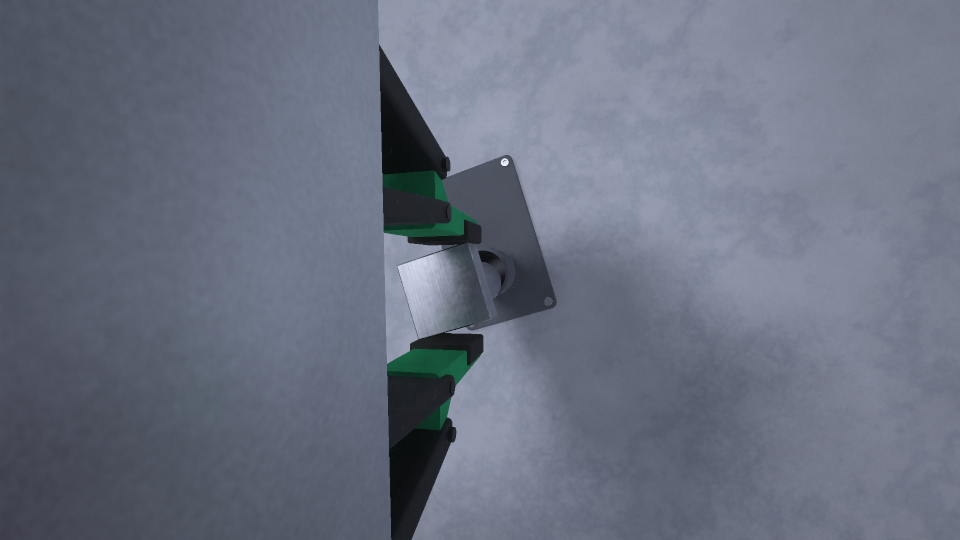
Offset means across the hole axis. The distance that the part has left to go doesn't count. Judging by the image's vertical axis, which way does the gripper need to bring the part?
Up
